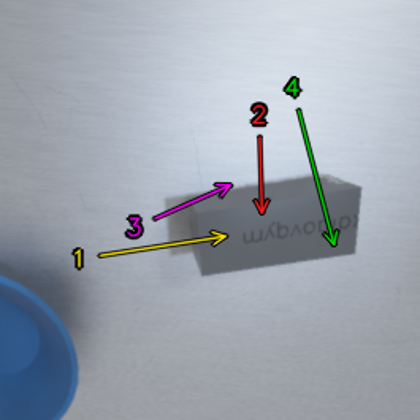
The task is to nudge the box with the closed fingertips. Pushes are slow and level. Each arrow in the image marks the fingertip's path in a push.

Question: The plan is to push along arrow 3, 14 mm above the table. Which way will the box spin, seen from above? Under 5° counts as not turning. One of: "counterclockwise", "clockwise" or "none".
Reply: clockwise
